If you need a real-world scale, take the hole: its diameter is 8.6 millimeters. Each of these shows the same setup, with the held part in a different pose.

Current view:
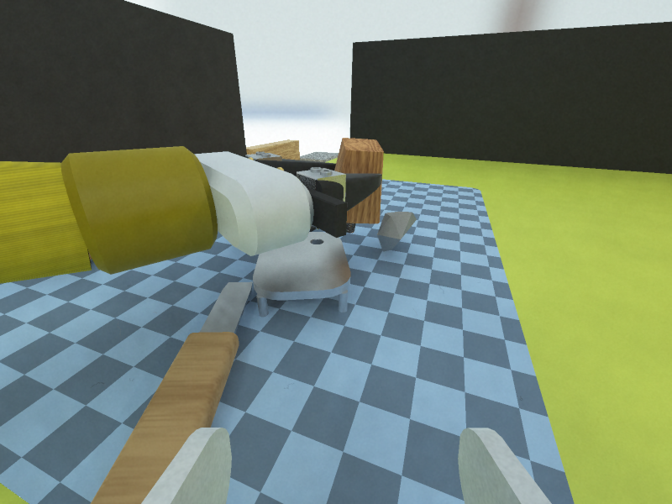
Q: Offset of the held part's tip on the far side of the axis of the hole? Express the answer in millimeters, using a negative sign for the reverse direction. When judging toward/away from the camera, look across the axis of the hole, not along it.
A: 18
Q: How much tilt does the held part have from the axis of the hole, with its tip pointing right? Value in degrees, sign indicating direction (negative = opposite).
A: -5

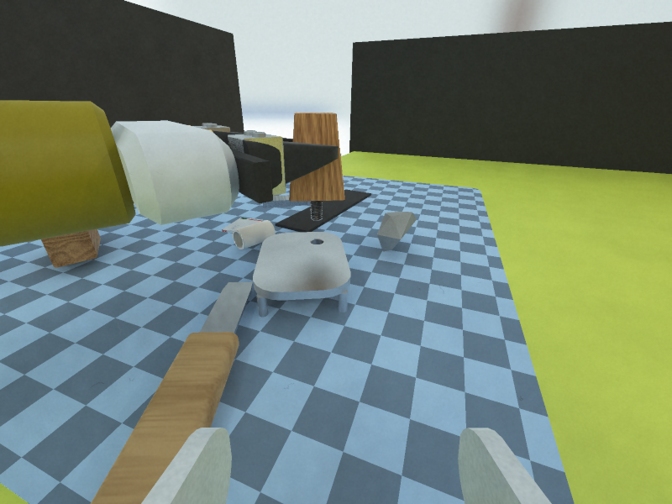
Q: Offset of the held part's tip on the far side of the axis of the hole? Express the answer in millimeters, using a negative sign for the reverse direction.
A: 0
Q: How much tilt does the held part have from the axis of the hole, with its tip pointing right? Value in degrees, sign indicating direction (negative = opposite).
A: 0

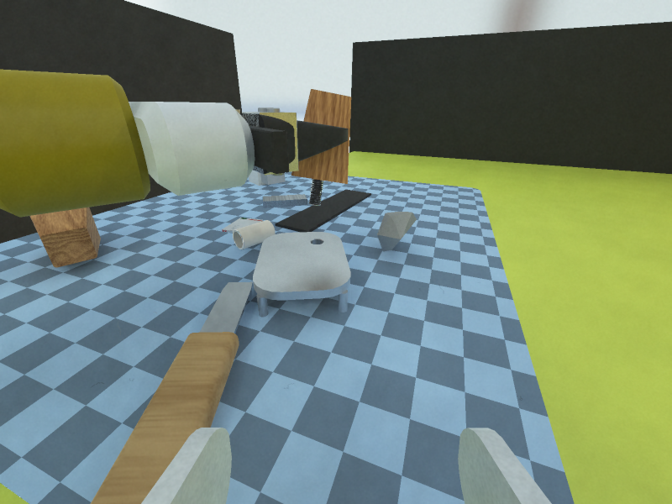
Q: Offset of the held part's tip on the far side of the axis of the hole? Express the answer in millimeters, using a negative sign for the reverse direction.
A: -1
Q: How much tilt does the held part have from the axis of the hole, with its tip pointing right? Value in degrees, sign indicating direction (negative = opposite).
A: -9
